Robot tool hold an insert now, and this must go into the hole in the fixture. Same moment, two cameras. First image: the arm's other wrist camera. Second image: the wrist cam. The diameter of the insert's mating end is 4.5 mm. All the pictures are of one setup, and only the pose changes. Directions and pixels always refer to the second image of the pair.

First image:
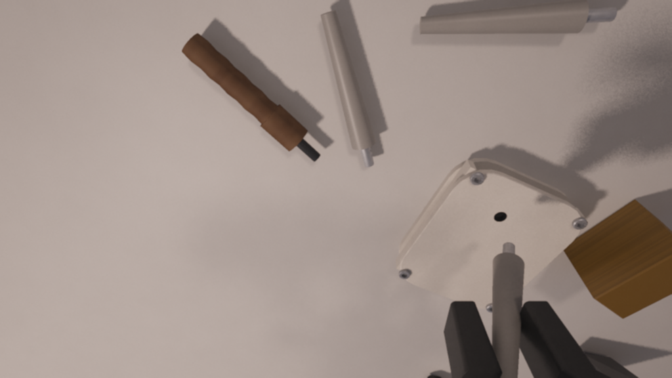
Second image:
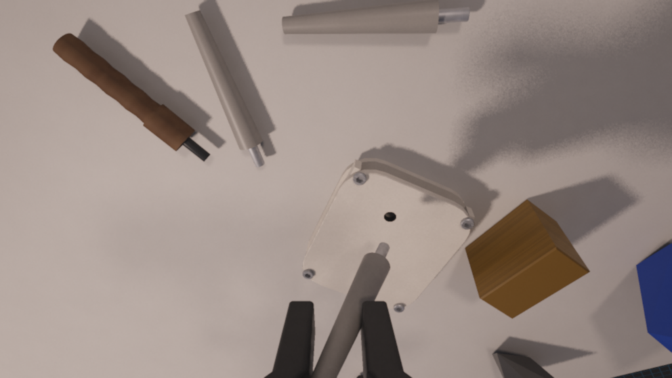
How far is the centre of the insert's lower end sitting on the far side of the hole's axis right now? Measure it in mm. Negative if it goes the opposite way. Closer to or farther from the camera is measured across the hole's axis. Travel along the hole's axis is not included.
-1.6
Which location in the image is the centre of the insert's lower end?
(384, 246)
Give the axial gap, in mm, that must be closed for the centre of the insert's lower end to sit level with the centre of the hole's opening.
21.7 mm

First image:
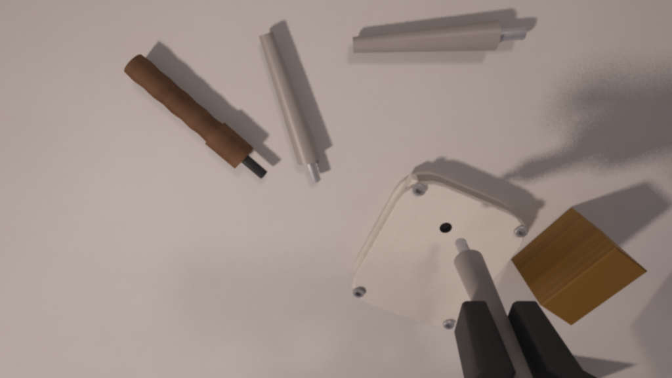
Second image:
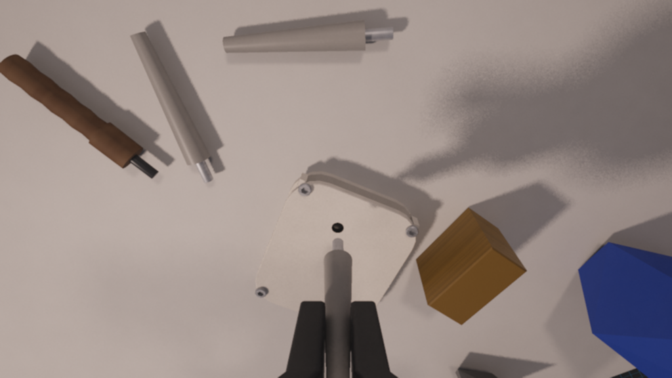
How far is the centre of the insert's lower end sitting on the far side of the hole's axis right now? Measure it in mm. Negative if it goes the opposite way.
-5.3
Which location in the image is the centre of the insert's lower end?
(337, 242)
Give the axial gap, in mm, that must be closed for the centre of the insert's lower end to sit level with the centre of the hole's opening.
19.1 mm

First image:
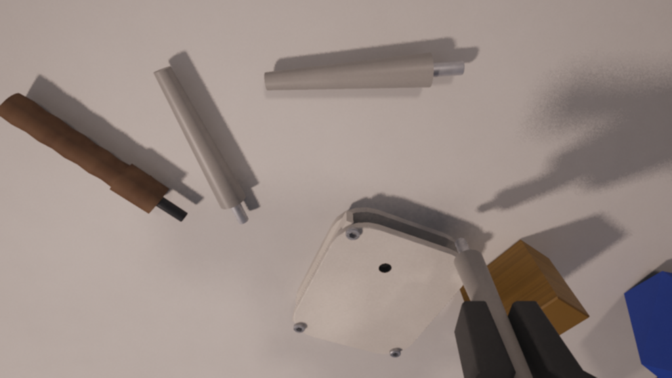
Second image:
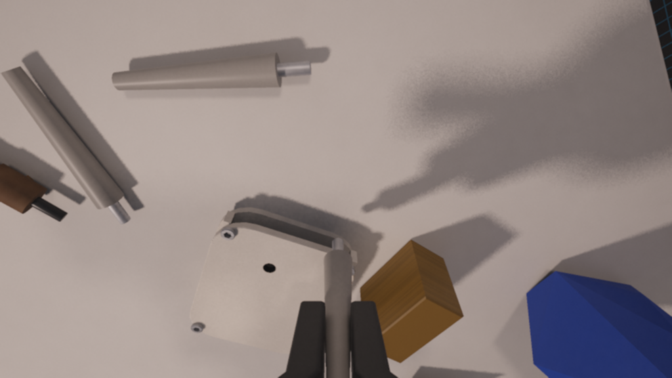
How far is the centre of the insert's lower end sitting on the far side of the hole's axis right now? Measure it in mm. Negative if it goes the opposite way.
-19.0
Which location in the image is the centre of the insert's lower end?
(337, 242)
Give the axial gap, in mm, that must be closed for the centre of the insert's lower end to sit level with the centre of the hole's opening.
0.5 mm

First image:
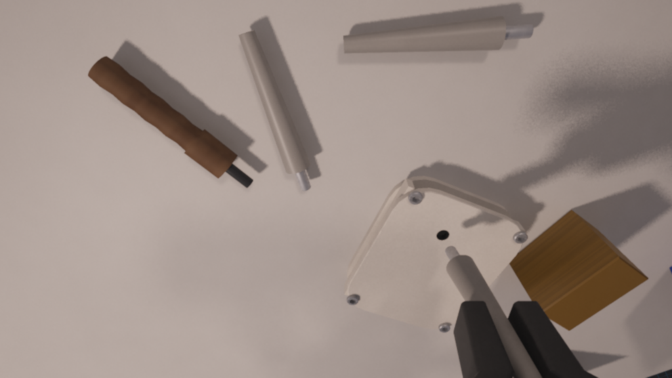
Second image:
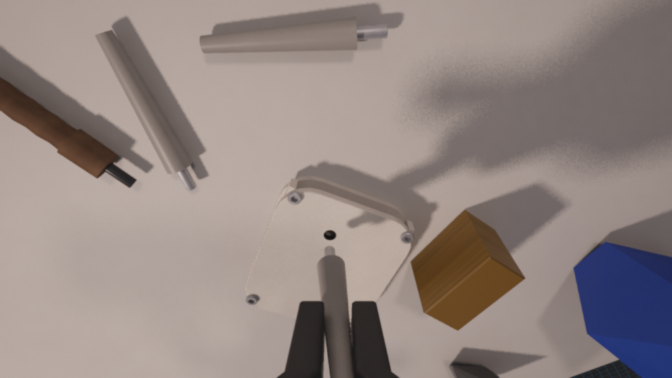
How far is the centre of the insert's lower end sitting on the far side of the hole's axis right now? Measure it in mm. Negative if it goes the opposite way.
-1.1
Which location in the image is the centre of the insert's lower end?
(329, 250)
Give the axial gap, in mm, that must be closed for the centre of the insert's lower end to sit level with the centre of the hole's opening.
11.5 mm
